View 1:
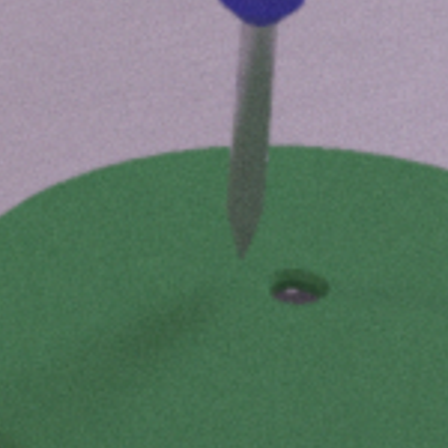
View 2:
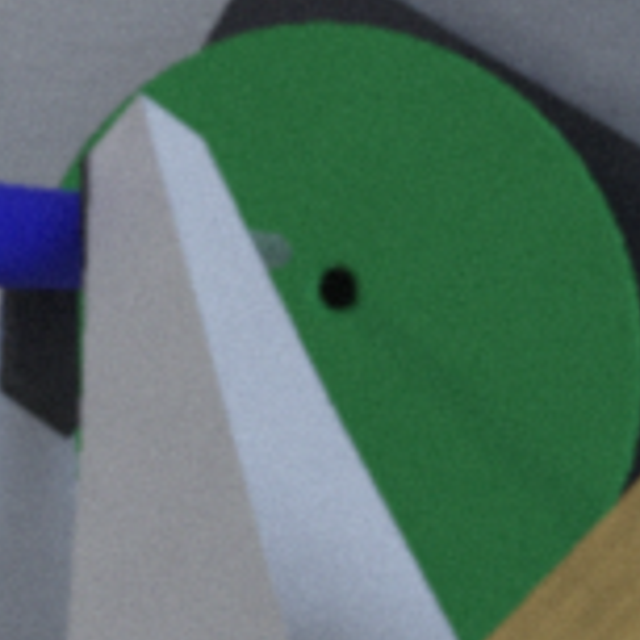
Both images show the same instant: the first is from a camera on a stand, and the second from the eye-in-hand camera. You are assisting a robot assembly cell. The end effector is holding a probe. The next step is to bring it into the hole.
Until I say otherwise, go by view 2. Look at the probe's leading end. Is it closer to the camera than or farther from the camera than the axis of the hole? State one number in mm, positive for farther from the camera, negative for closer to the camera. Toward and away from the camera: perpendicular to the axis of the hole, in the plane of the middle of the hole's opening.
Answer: 4
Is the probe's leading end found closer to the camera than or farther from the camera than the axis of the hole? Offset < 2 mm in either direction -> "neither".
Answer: Farther
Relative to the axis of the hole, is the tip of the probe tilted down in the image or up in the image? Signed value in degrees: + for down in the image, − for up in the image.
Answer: 0
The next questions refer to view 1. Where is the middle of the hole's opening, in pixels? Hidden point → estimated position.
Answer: (295, 286)
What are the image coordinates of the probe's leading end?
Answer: (241, 257)
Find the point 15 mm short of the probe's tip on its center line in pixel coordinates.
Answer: (251, 123)
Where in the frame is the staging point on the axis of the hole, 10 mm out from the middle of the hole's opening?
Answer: (303, 197)
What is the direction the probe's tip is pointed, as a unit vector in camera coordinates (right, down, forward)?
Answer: [-0.02, 0.82, 0.57]
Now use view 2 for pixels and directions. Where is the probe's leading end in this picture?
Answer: (291, 252)
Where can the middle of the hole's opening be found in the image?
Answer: (334, 289)
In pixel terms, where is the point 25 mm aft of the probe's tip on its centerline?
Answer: (200, 247)
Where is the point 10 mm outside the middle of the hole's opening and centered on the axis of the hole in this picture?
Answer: (301, 289)
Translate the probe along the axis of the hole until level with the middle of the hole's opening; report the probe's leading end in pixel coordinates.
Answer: (298, 252)
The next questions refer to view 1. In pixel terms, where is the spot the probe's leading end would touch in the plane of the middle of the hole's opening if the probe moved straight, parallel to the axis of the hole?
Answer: (239, 277)
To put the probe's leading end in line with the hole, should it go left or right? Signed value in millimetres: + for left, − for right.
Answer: -6
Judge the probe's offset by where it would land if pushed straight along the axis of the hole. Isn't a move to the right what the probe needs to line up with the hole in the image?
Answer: Yes
